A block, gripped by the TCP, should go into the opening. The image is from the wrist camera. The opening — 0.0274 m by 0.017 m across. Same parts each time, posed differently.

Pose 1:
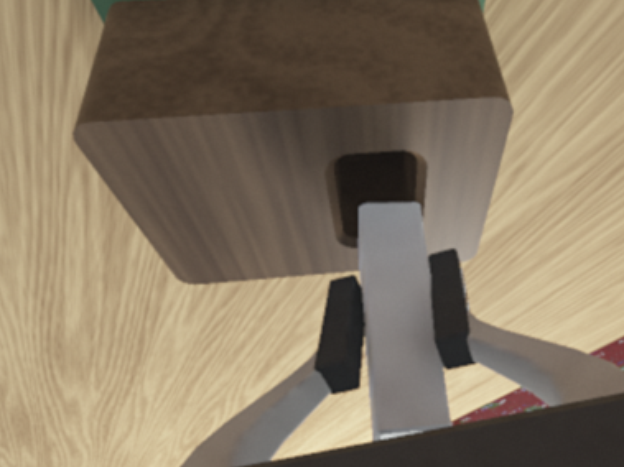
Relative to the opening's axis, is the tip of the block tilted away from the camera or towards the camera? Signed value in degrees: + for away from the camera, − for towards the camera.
-4
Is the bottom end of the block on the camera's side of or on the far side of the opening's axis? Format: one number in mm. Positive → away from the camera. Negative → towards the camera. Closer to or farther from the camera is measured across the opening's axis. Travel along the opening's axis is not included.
7.1
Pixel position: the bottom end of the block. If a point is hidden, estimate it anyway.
(386, 231)
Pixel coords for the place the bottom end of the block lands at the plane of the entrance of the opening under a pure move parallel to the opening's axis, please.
(386, 224)
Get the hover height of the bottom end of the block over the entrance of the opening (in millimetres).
2.0 mm

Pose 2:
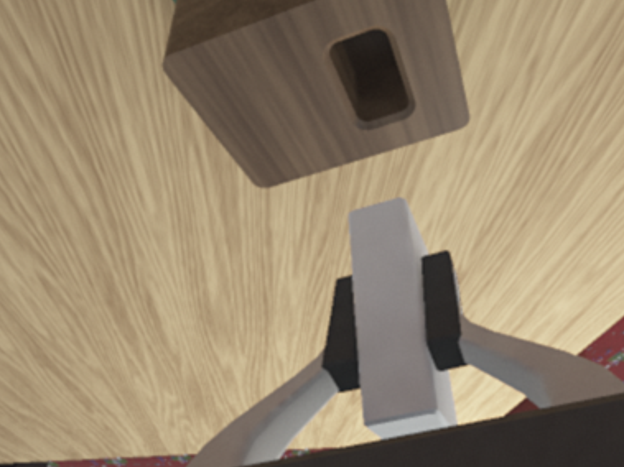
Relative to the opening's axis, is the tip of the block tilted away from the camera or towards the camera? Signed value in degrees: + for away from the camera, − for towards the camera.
0
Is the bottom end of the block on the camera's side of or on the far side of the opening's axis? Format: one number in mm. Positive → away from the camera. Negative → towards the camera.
0.0
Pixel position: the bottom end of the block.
(391, 234)
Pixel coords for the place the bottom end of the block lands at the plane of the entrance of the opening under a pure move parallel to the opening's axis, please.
(371, 83)
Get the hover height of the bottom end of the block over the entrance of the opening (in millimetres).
55.6 mm

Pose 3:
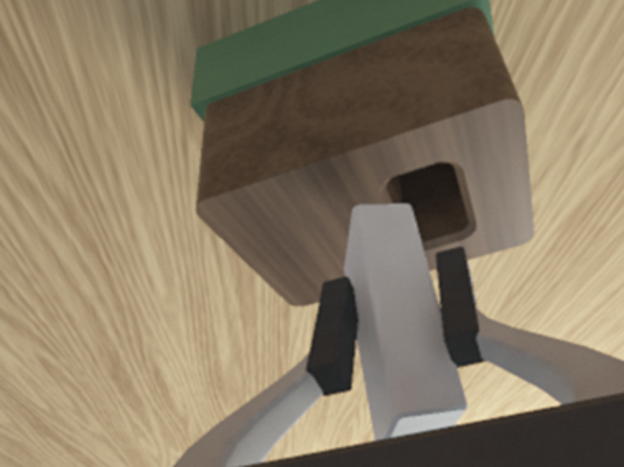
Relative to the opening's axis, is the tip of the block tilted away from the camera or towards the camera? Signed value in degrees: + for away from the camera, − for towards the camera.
0
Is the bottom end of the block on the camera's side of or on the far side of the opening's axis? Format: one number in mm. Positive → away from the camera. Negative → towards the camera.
-6.8
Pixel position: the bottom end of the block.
(375, 238)
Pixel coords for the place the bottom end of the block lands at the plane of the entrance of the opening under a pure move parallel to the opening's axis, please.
(370, 204)
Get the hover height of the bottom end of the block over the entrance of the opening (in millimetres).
10.5 mm

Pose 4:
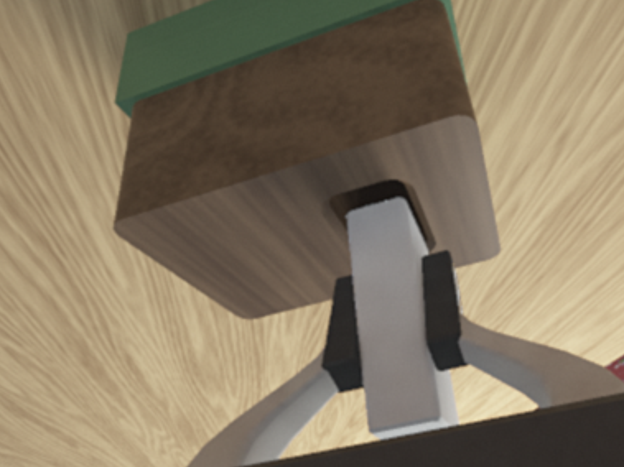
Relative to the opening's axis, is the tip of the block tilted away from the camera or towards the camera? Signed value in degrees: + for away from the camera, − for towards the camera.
0
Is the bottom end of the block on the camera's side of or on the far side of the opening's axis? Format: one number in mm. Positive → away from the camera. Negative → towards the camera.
0.6
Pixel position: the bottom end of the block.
(389, 232)
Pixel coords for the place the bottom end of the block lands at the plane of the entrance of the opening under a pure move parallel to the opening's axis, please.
(389, 229)
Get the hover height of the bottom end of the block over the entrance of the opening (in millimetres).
0.8 mm

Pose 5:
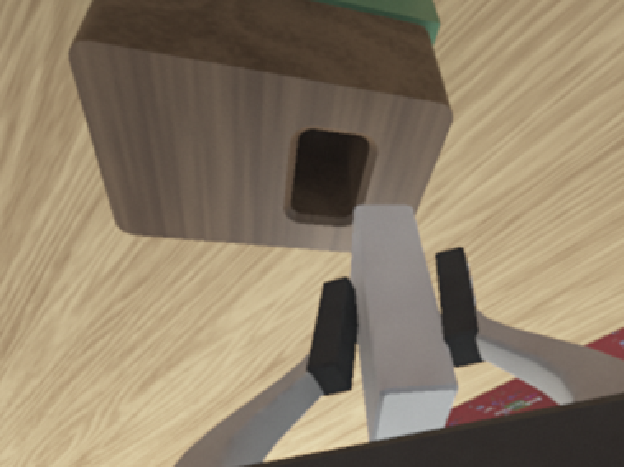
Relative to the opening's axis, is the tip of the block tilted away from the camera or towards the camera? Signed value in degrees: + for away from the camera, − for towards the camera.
6
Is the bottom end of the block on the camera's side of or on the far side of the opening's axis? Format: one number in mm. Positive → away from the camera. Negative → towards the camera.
2.9
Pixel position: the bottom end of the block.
(379, 243)
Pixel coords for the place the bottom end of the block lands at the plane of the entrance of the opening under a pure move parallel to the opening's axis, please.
(372, 187)
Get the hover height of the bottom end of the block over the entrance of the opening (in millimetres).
18.9 mm

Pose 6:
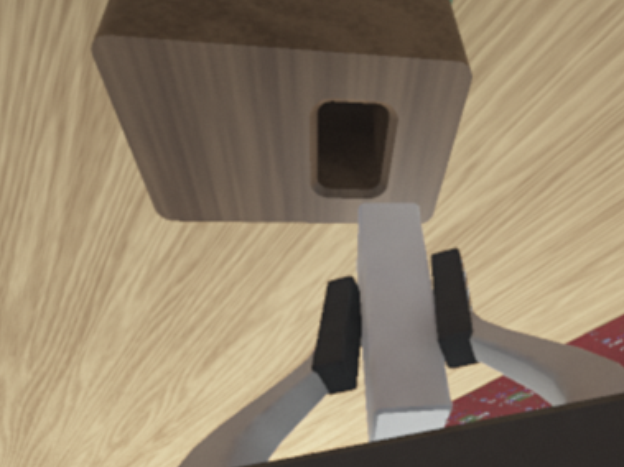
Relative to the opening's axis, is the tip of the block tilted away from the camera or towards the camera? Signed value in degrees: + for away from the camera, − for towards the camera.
2
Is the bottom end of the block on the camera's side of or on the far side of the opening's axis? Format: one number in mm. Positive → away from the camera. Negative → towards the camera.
4.3
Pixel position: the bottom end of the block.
(385, 237)
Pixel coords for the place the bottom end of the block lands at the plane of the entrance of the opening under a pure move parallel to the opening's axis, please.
(377, 165)
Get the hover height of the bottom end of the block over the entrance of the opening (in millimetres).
23.8 mm

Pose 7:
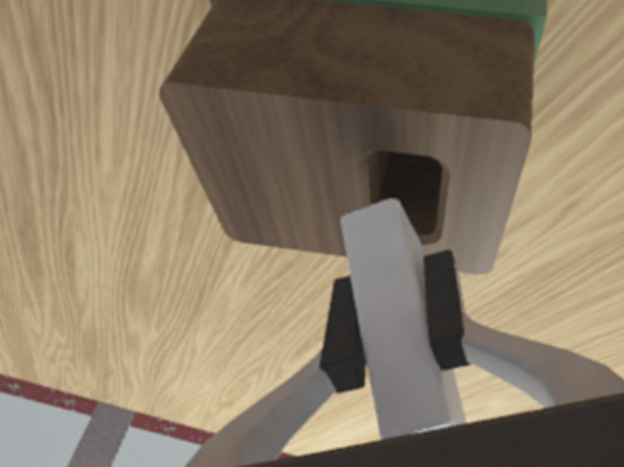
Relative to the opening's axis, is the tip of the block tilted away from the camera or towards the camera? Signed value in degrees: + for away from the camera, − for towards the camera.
-3
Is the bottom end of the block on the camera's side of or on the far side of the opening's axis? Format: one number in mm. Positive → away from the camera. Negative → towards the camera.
-0.1
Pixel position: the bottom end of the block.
(383, 231)
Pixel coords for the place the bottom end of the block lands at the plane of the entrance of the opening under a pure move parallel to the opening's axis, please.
(391, 199)
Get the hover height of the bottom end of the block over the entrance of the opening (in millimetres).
9.9 mm

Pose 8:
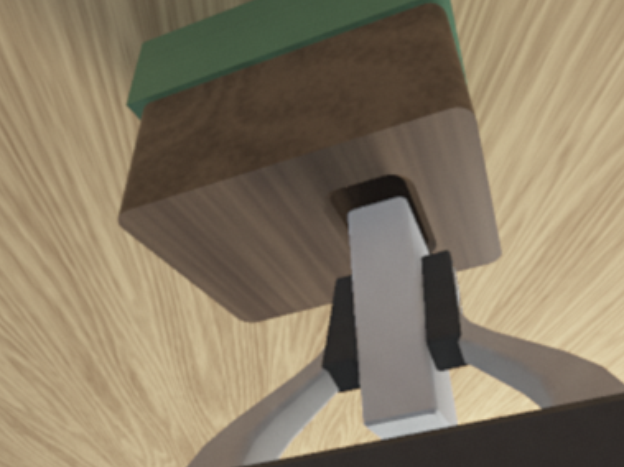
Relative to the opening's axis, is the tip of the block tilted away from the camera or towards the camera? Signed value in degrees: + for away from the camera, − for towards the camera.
0
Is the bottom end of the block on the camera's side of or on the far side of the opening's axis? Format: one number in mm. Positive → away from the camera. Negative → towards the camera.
0.9
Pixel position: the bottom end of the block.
(391, 234)
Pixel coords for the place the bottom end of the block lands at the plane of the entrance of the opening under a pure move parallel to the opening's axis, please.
(390, 229)
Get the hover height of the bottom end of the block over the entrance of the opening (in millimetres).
1.6 mm
